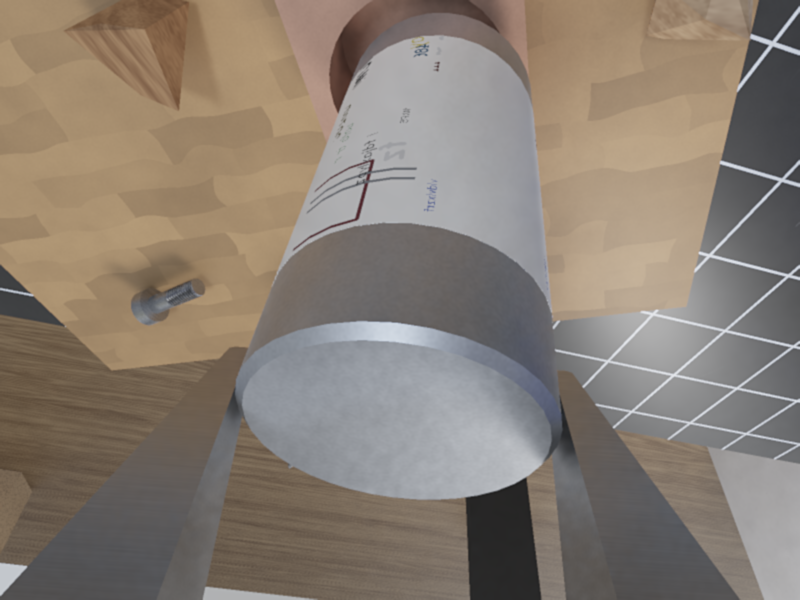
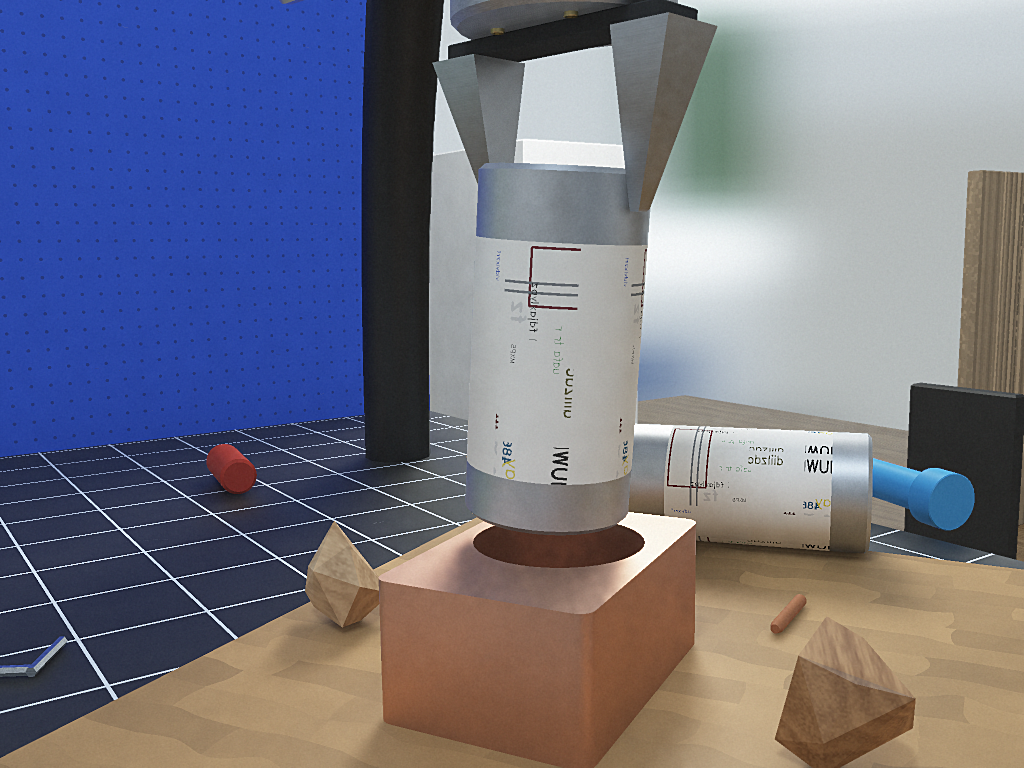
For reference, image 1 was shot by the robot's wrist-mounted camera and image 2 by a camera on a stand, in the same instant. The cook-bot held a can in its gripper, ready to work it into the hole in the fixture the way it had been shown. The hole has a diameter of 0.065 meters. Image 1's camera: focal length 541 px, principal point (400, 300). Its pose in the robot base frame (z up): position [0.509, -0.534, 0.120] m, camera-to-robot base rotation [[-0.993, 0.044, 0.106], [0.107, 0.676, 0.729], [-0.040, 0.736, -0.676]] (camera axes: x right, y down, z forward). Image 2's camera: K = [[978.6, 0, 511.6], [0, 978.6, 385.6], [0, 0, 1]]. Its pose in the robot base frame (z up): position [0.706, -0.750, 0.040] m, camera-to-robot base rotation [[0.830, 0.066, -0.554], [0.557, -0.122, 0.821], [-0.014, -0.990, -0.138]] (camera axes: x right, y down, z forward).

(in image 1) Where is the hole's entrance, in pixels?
(419, 86)
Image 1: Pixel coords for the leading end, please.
(439, 105)
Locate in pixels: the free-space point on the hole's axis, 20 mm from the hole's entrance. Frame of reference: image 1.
(418, 114)
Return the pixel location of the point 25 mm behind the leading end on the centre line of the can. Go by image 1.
(434, 144)
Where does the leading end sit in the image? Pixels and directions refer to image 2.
(546, 509)
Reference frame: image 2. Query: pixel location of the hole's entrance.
(558, 540)
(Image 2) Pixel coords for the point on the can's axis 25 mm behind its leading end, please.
(549, 446)
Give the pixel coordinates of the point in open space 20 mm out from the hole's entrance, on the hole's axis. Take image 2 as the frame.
(558, 488)
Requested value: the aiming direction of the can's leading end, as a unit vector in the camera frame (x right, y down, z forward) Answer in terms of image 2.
[-0.05, 0.98, 0.19]
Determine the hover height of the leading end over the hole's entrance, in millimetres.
10.3 mm
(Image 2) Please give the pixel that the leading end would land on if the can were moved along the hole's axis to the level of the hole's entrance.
(546, 535)
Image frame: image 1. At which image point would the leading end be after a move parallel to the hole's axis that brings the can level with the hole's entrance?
(439, 91)
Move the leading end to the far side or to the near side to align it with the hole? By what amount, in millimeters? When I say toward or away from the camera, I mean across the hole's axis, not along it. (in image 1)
near side, 2.2 mm
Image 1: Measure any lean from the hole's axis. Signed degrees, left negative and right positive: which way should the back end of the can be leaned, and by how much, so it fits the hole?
+4°
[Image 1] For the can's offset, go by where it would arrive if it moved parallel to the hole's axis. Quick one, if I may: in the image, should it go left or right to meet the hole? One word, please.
left
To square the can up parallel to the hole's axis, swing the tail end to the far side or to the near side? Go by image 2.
far side
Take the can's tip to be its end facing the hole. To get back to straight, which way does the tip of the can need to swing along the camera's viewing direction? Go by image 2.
Toward the camera
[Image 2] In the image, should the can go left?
No
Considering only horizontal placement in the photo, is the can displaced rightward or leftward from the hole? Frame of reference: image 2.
It's displaced leftward.
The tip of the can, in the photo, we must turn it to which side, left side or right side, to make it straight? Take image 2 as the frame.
right
